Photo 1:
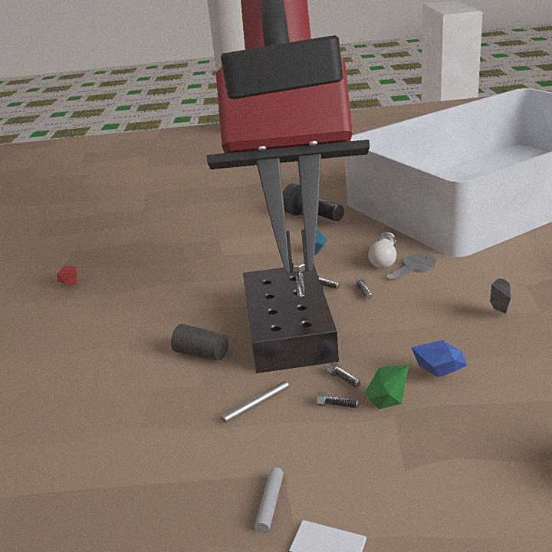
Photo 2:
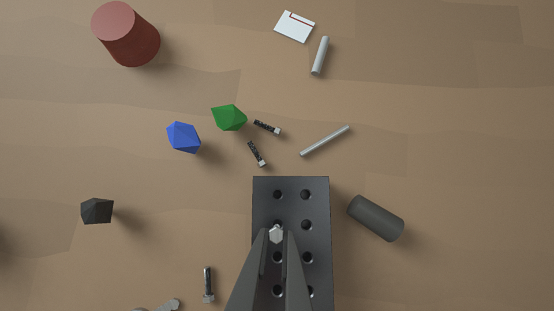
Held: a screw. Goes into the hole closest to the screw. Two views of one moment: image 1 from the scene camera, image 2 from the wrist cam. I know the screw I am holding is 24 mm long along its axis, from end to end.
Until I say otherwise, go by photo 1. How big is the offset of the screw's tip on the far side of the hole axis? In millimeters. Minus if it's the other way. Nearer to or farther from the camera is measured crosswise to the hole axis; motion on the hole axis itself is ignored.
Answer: 0.5
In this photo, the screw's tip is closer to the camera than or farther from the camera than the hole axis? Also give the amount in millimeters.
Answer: Farther, 0.5 mm
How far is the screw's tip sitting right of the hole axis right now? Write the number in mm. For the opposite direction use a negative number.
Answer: 0.2
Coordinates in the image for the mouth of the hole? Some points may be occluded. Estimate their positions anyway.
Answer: [301, 307]
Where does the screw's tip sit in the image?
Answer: [301, 294]
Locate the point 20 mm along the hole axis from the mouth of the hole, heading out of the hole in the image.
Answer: [299, 282]
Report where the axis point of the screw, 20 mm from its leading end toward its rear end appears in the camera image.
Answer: [298, 269]
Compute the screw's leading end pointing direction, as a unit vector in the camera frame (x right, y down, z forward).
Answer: [0.09, 0.87, 0.48]
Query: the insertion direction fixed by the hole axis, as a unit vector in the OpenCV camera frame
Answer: [0.09, 0.87, 0.48]
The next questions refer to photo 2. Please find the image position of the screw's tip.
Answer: [276, 228]
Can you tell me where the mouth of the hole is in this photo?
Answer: [277, 225]
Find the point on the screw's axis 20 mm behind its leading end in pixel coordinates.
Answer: [276, 234]
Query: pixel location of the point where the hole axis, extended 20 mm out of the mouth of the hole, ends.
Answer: [277, 230]
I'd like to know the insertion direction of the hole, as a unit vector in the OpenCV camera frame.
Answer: [0.04, 0.17, 0.99]
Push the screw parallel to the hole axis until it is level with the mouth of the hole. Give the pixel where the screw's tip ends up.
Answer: [277, 225]
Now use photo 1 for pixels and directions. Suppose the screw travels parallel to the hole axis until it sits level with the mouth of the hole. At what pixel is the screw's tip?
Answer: [302, 306]
